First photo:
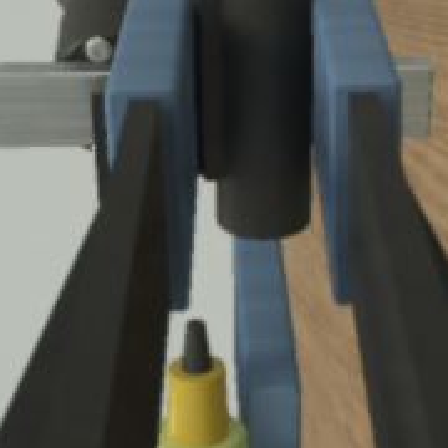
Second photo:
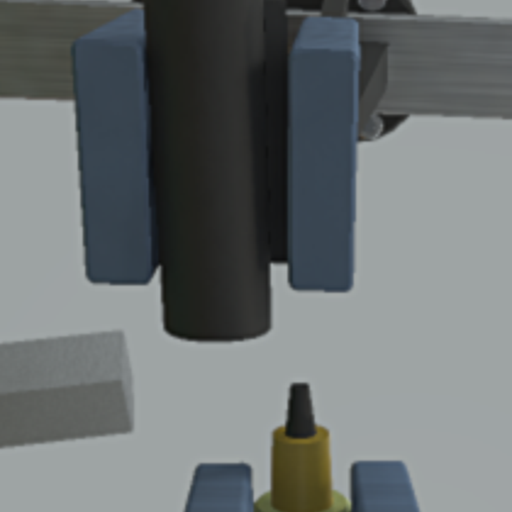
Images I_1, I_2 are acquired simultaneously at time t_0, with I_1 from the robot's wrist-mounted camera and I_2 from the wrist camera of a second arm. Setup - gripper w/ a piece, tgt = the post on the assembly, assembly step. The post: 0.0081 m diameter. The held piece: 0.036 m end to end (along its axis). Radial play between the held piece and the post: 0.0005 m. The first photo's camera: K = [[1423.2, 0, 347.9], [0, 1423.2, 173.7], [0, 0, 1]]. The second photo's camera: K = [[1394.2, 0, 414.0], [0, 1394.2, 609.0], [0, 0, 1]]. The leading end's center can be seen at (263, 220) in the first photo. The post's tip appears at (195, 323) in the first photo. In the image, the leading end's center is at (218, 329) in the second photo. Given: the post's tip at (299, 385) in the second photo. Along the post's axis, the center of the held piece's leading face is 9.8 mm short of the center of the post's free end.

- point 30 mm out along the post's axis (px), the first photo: (190, 94)
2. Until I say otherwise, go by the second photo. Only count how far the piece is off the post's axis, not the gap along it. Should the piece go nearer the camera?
No
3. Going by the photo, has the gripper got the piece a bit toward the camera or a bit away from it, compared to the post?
A bit toward the camera, 8.8 mm.
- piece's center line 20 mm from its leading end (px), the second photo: (209, 145)
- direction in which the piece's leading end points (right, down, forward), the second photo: [-0.02, 0.90, 0.43]
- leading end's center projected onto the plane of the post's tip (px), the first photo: (264, 289)
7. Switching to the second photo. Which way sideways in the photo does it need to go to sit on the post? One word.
right
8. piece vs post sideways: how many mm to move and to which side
9.3 mm, right
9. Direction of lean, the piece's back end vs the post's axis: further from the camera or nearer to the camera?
further
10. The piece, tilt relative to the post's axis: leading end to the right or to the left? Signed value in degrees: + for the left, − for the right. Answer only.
0.1
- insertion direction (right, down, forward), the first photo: [-0.02, 0.93, 0.36]
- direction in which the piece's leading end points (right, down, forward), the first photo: [-0.02, 0.91, 0.40]
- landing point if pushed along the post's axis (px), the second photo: (222, 411)
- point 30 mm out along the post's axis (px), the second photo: (294, 131)
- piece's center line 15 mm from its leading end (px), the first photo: (263, 112)
